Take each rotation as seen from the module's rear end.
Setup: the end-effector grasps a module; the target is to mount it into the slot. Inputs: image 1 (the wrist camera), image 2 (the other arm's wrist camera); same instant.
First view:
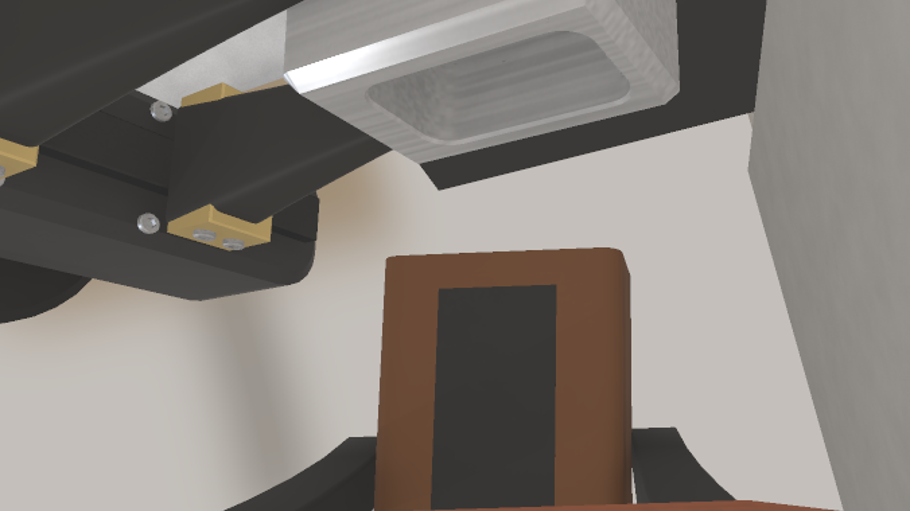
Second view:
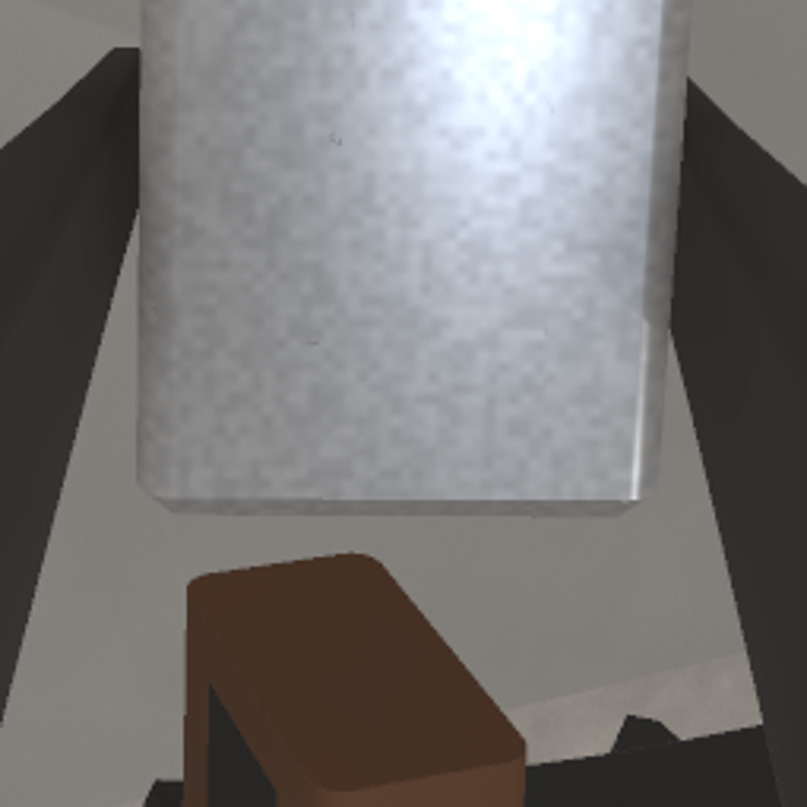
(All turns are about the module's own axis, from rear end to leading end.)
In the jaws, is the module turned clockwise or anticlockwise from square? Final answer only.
Anticlockwise
